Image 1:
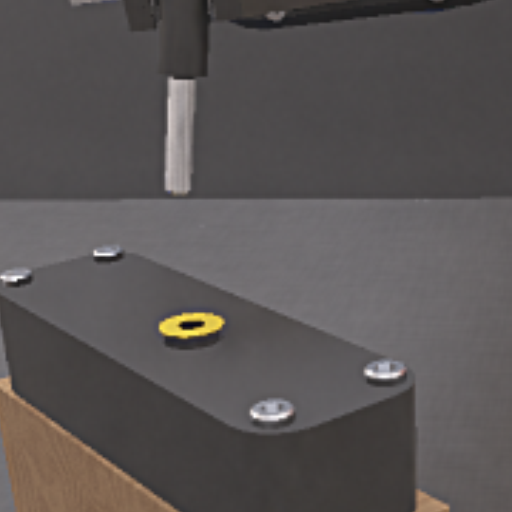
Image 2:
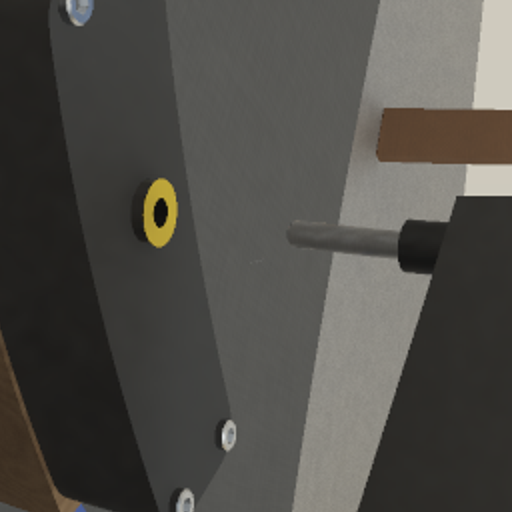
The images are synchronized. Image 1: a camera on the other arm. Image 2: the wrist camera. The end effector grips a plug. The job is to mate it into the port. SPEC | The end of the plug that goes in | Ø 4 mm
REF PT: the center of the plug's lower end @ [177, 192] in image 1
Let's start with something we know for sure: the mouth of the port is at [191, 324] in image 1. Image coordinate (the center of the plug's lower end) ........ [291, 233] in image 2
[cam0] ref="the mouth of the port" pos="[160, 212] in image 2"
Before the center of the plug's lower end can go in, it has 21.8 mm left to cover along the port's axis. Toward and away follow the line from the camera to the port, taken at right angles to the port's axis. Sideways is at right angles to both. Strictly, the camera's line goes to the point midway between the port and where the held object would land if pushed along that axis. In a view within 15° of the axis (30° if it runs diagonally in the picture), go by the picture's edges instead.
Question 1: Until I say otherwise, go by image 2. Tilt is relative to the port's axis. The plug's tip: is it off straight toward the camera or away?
Away, by 8°.

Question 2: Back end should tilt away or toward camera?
away
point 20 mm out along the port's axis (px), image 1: [178, 205]
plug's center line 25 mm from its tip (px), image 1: [184, 25]
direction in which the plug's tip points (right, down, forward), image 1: [-0.07, 0.92, 0.38]
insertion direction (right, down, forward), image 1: [0.07, 0.90, 0.43]
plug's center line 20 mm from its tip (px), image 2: [421, 247]
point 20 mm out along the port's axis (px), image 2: [280, 225]
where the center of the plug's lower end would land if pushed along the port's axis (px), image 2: [159, 219]
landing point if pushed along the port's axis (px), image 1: [191, 322]
